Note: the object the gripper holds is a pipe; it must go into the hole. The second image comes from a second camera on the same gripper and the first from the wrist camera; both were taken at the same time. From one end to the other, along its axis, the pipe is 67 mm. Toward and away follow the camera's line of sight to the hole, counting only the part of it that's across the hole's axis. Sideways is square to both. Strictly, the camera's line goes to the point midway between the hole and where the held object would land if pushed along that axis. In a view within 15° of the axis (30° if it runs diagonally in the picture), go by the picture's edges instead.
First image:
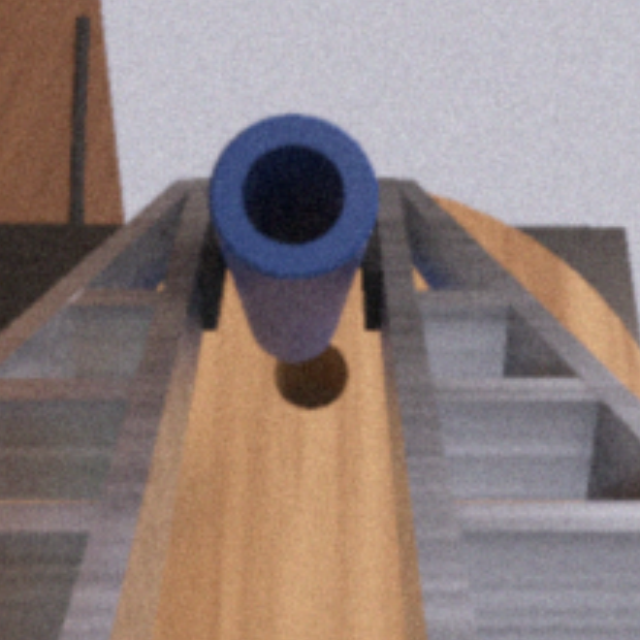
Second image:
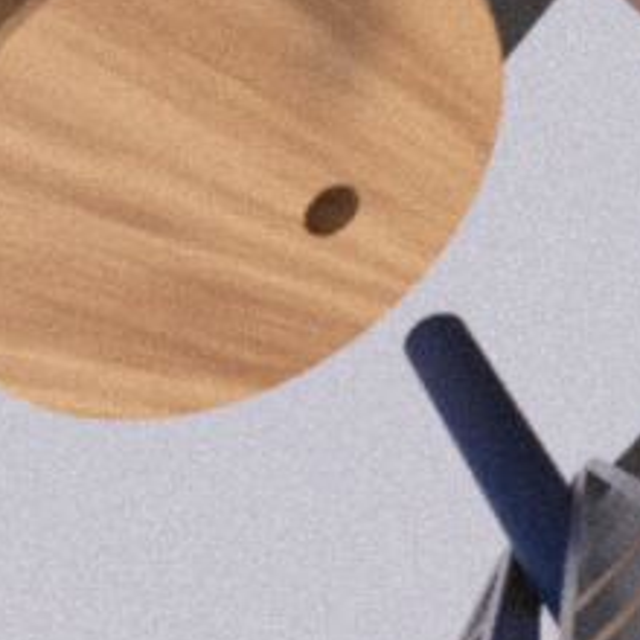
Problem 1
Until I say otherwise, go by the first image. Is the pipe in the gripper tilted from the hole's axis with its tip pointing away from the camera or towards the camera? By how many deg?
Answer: 16 degrees away
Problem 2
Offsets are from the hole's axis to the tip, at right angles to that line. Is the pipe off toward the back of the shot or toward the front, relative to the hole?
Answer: Toward the front
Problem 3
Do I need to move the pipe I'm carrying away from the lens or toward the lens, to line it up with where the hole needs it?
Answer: I need to move it away from the lens.
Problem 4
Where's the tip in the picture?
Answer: (293, 316)
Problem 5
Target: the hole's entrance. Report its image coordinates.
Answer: (310, 373)
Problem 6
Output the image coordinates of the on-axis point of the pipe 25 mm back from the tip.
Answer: (293, 287)
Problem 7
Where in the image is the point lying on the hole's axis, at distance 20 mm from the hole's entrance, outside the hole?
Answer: (311, 326)
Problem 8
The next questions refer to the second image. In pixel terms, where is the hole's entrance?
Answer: (332, 211)
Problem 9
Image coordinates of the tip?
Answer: (435, 340)
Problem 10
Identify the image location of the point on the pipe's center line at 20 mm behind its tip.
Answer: (481, 416)
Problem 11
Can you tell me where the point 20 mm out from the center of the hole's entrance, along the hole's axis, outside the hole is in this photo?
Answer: (386, 276)
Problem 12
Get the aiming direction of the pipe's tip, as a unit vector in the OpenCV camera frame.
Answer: [-0.39, -0.61, 0.69]
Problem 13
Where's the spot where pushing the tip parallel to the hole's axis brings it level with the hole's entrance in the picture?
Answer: (311, 188)
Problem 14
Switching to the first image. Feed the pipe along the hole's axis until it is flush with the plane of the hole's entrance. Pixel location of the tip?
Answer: (296, 422)
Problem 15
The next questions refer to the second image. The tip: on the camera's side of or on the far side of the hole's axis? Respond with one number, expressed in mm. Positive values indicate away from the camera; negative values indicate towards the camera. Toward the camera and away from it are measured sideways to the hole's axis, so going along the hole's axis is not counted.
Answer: -9
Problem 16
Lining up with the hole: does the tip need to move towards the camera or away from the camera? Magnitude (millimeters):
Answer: 9 mm away
